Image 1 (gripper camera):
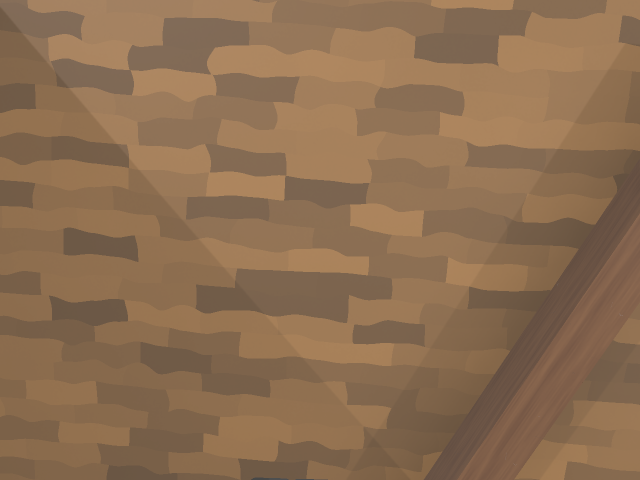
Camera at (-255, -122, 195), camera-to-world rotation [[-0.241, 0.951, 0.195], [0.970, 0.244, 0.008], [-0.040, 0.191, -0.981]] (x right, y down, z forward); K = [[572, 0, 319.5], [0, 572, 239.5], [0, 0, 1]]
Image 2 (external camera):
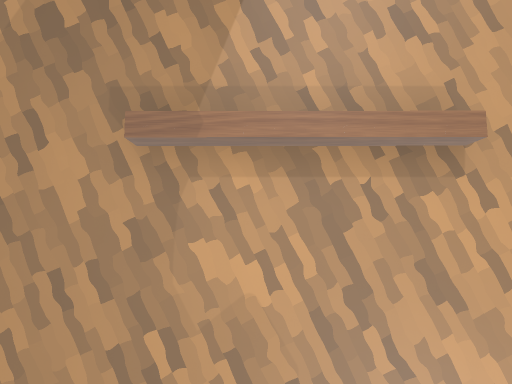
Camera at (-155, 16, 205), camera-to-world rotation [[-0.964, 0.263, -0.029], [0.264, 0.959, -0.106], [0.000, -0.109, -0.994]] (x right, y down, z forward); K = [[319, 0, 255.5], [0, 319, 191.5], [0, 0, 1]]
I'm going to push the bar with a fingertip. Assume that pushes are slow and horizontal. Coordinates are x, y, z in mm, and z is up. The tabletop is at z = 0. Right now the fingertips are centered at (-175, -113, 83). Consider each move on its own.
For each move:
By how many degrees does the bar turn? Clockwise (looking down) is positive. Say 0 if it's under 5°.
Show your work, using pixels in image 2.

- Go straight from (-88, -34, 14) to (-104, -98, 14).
Center of mass: (303, 129)
Path: (128, 177) to (130, 73)
Looking along the push, its line passes 108 mm left of the center of mass.
Pushing on the left turns it clockwise.
Answer: 17

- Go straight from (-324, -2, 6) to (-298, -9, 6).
Center of mass: (303, 129)
Path: (502, 131) to (461, 131)
The line of the push goes through the center of mass.
That leaves almost no lever to turn it.
Answer: 0

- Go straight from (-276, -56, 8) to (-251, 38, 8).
Center of mass: (303, 129)
Path: (406, 70) to (415, 220)
Looking along the push, its line passes 68 mm left of the center of mass.
Pushing on the left turns it clockwise.
Answer: 32

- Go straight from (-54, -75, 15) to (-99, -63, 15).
Center of mass: (303, 129)
Path: (58, 127) to (133, 127)
The line of the push goes through the center of mass.
That leaves almost no lever to turn it.
Answer: 0
